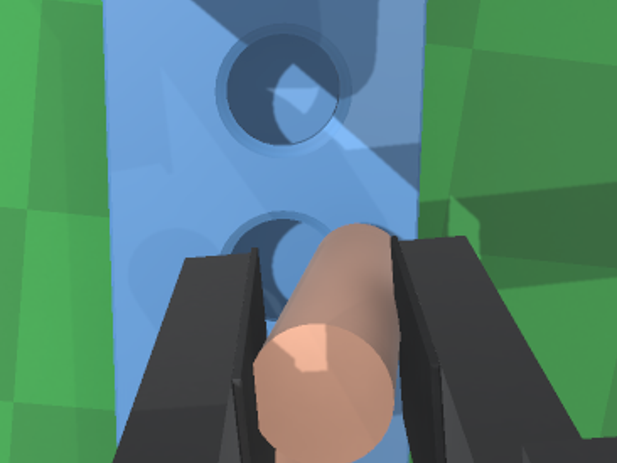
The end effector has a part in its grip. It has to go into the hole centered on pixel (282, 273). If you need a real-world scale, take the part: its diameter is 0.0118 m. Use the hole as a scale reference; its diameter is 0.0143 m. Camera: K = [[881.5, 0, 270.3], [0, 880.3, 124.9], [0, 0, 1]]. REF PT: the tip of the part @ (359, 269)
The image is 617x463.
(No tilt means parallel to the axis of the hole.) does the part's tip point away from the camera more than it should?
yes
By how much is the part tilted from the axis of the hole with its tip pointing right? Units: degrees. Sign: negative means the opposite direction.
10
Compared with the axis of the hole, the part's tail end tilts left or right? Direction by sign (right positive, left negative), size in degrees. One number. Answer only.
-10
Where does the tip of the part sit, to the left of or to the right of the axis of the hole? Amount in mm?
right, 10 mm
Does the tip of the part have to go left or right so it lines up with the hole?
left
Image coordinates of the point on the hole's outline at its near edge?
(267, 223)
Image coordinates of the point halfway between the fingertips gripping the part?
(331, 334)
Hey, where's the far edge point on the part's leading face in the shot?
(370, 313)
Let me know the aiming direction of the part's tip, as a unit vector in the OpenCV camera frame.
[0.17, -0.08, 0.98]
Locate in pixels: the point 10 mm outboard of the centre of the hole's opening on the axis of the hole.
(287, 304)
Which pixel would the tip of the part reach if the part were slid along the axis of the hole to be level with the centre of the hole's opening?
(356, 262)
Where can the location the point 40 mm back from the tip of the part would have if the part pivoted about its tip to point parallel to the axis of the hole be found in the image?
(430, 441)
